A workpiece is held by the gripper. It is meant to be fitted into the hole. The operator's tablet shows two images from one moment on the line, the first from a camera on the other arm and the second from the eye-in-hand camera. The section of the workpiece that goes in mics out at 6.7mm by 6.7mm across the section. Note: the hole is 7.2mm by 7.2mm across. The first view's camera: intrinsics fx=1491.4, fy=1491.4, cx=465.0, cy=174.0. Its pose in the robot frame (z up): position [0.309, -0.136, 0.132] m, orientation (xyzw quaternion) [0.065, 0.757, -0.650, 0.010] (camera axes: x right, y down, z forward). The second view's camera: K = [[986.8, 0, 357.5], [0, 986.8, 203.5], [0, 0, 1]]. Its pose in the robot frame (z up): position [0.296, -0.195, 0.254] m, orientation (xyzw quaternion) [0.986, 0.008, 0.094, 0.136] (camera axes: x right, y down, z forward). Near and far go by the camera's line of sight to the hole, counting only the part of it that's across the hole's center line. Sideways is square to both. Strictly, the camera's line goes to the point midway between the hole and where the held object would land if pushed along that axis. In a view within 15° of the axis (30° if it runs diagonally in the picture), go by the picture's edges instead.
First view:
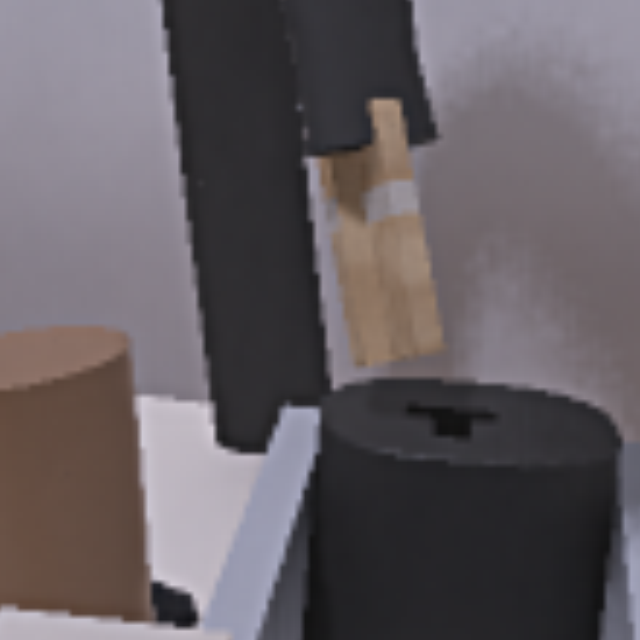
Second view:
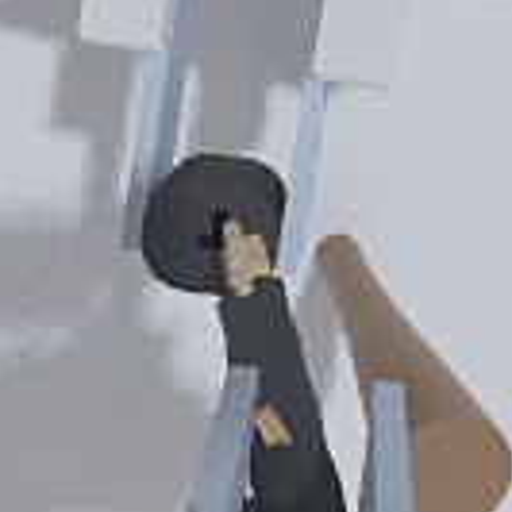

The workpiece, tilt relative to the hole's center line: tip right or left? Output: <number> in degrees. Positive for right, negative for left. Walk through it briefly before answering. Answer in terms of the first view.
Tip at (411, 357)
20 mm back along its center line: (364, 97)
If it were straight, that would be at (435, 90)
The difference has a component of 72.3 px left
At about 13.45 px/mm, that's 72.3 / 13.45 = 5.4 mm
Its rear end leans asin(5.4 / 20) = 16° that way, so its tip points right
Answer: 16

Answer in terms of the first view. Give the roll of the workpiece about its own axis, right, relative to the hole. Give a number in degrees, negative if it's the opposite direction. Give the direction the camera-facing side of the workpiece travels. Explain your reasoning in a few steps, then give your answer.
Across its tip, its midline runs from (371, 364) to (450, 350)
Matched to the hole, that would run from (367, 365) to (456, 349)
So it's rolled about 28° right
Answer: 28

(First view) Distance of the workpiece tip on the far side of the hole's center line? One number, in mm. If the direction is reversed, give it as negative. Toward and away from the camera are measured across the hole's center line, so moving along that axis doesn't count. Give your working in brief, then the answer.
The first view: tip at (411, 357), hole at (452, 422)
The second view: tip at (236, 236), hole at (219, 230)
Let g be the gap along the axis, d the offset away from the first view's camera, and s the offset to the right in the first view
s ≈ -3.5 mm
In the first view it looks 4.5 mm out along the axis: 0.95 g + 0.3 d = 4.5
In the second view it looks -0.4 mm out along the axis: 0.32 g + 0.89 d + 0.31 s = -0.4
Solving: g = 5.1 mm, d = -1.1 mm
Answer: -1.1

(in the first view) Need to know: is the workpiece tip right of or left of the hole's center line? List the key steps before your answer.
Tip at (411, 357), hole at (452, 422)
Gap along the axis ≈ 5.1 mm
Pushed straight in, it lands at (406, 422)
Its miss has a component of 46.1 px left
Scale that way ≈ 13.27 px/mm
Offset = 46.1 / 13.27 = 3.5 mm
Answer: Left

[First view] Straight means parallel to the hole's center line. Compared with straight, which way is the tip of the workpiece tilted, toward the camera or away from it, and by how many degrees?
Toward the camera, 15°
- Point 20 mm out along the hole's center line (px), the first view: (476, 161)
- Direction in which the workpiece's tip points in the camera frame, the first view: [0.18, 0.98, -0.12]
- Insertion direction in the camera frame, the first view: [-0.09, 0.99, 0.14]
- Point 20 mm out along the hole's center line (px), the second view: (200, 270)
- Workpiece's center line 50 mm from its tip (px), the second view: (289, 465)
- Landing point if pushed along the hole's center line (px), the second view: (240, 227)

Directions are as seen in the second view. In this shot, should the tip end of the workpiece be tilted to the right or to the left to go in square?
It should be tilted to the right.

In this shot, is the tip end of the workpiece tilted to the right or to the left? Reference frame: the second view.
It's tilted to the left.
